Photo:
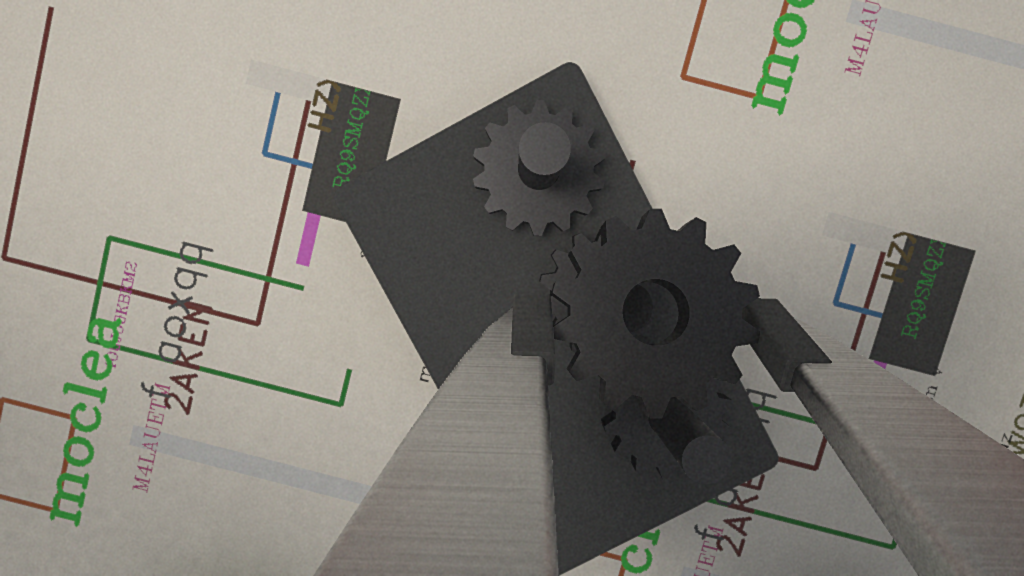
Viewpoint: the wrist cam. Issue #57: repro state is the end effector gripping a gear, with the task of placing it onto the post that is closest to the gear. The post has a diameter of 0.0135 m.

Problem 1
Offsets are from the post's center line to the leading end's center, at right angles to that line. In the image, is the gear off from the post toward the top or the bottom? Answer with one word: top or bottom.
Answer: top
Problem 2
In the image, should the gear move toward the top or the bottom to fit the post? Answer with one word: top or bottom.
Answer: bottom
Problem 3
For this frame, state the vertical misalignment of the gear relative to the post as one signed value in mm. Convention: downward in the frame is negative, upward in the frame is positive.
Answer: +1.2 mm
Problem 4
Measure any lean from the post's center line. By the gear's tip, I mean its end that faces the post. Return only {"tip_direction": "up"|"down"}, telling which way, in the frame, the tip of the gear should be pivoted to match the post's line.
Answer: {"tip_direction": "up"}
